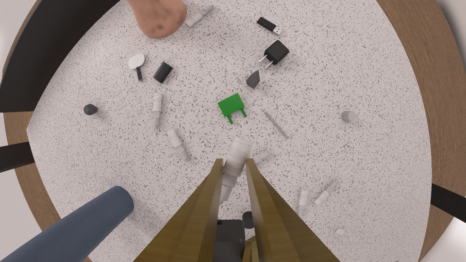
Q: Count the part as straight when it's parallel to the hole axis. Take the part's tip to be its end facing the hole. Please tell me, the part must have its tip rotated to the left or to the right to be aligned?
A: To the right.
